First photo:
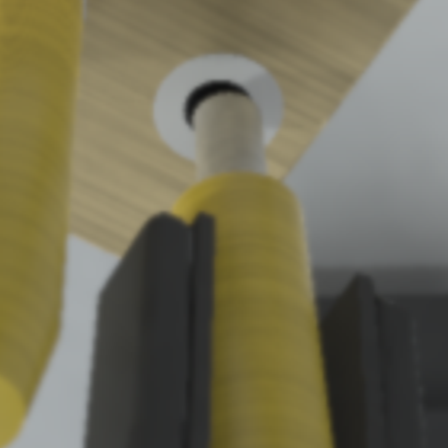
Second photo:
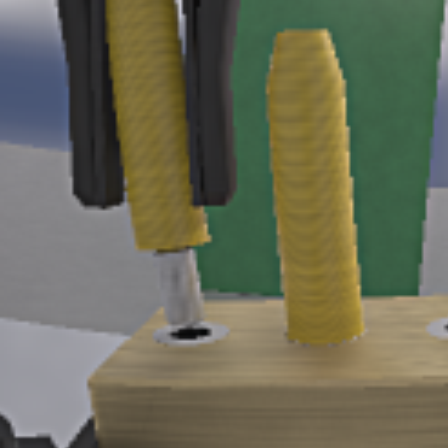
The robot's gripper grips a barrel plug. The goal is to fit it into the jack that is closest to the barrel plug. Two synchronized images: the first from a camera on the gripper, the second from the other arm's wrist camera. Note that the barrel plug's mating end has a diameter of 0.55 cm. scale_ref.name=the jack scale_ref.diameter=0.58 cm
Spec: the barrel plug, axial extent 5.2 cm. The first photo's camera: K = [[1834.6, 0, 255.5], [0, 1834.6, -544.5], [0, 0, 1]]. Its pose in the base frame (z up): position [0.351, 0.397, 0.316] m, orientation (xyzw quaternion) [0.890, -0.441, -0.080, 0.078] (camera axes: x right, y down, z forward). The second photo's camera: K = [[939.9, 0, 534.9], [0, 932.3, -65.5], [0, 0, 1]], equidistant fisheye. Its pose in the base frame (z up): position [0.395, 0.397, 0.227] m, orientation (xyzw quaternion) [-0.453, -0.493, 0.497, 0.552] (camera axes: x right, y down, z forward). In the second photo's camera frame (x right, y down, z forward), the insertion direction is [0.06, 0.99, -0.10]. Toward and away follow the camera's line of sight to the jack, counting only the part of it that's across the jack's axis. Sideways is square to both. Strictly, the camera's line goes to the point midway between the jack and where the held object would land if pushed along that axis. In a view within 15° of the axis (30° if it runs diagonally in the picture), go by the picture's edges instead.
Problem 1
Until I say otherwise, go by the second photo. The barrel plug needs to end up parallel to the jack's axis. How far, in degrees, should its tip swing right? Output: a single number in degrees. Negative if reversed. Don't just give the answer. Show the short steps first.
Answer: Tip at [186, 324]
30 mm back along its center line: [152, 105]
If it were straight, that would be at [165, 104]
The difference has a component of 13.7 px left
At about 7.4 px/mm, that's 13.7 / 7.4 = 1.9 mm
Its tail end leans asin(1.9 / 30) = 4° that way, so its tip points right
So: -4
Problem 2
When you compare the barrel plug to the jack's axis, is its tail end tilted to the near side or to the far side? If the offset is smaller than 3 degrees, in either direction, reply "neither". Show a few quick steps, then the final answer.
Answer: If it were straight, the barrel plug would be seen about 73° from end-on
It's seen about 80° from end-on
Its tail end leans 80 - 73 = 7° to the far side, so its tip points to the near side
So: Far side
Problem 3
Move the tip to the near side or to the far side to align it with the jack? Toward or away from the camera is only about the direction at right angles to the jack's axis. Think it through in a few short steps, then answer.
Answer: The second photo: tip at [186, 324], jack at [190, 333]
The first photo: tip at [226, 111], jack at [218, 109]
Let g be the gap along the axis, d the offset away from the second photo's camera, and s the offset to the right in the second photo
s ≈ -0.3 mm
In the second photo it looks 1.2 mm out along the axis: 0.96 g + 0.3 d = 1.2
In the first photo it looks 0.2 mm out along the axis: 0.6 g + 0.76 d - 0.24 s = 0.2
Solving: g = 1.6 mm, d = -1.1 mm
So: Far side
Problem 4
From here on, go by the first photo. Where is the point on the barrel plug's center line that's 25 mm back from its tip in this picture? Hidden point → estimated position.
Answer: [249, 385]
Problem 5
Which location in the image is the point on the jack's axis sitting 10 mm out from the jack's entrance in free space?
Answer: [222, 192]
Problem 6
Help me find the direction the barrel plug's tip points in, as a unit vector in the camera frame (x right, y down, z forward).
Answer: [-0.08, -0.42, 0.90]
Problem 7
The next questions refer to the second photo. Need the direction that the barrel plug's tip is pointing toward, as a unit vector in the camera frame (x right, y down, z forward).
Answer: [0.16, 0.97, -0.19]
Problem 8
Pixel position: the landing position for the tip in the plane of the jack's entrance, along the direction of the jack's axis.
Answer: [188, 335]
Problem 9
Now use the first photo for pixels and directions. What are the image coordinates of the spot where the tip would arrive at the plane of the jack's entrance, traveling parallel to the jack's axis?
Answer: [226, 98]
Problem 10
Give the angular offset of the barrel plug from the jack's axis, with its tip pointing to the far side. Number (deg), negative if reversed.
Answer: -8
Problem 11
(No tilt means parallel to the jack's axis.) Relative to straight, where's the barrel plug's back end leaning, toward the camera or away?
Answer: It's leaning away from the camera.
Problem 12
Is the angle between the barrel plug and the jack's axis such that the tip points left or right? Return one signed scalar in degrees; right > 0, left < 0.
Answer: -1
